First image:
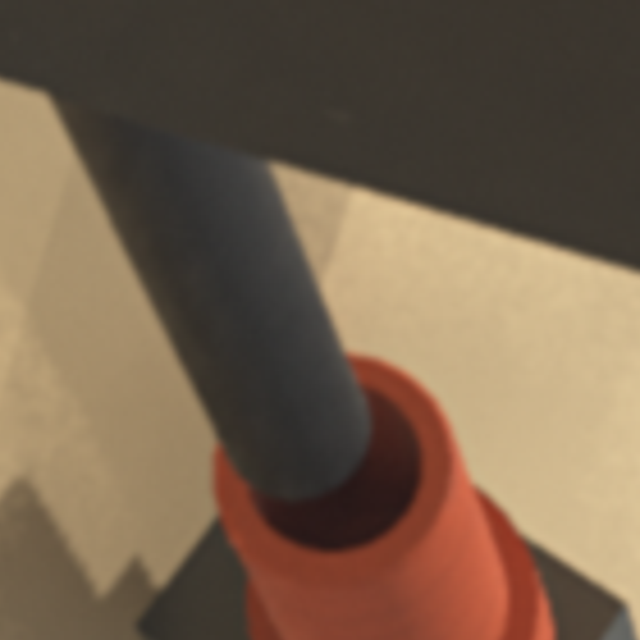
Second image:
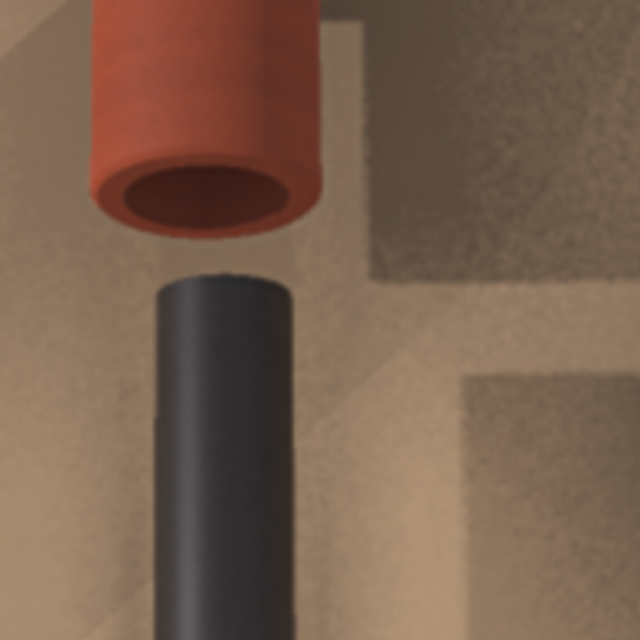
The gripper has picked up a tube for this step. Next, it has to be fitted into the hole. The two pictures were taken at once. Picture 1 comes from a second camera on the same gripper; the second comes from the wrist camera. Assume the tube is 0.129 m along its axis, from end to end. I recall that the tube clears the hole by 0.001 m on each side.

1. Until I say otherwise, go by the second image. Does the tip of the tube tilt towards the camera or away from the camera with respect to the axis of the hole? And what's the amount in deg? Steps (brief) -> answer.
If it were straight, the tube would be seen about 69° from end-on
It's seen about 70° from end-on
Its tail end leans 70 - 69 = 1° away from the camera, so its tip points towards the camera
Answer: Towards, 1°

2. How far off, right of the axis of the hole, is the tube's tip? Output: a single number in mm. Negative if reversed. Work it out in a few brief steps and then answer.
Tip at x=224, y=298, hole at x=206, y=198
Gap along the axis ≈ 6.7 mm
Pushed straight in, it lands at x=223, y=200
Its miss has a component of 17.4 px right
Scale that way ≈ 15.55 px/mm
Offset = 17.4 / 15.55 = 1.1 mm
Answer: 1.1

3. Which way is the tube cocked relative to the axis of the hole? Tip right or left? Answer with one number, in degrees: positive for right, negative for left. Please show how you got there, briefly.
Tip at x=224, y=298
20 mm back along its center line: x=224, y=604
If it were straight, that would be at x=225, y=604
The difference has a component of 0.7 px left
At about 16.29 px/mm, that's 0.7 / 16.29 = 0.0 mm
Its tail end leans asin(0.0 / 20) = 0° that way
Answer: 0

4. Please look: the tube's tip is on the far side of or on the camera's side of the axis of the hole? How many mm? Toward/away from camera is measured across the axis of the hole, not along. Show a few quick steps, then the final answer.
The second image: tip at x=224, y=298, hole at x=206, y=198
The first image: tip at x=294, y=427, hole at x=332, y=464
Let g be the gap along the axis, d the offset away from the second image's camera, and s the offset to the right in the second image
s ≈ 1.1 mm
In the second image it looks 6.3 mm out along the axis: 0.92 g + 0.39 d = 6.3
In the first image it looks 2.7 mm out along the axis: 0.44 g + 0.77 d - 0.46 s = 2.7
Solving: g = 6.7 mm, d = 0.3 mm
Answer: Far side, 0.3 mm
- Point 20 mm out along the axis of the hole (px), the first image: x=264, y=308
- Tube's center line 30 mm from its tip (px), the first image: x=177, y=164
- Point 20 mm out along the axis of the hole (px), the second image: x=206, y=498
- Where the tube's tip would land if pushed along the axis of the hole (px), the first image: x=316, y=475

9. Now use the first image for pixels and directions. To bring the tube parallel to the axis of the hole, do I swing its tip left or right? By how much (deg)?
0°

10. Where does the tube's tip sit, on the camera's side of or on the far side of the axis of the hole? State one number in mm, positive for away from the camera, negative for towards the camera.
-0.2
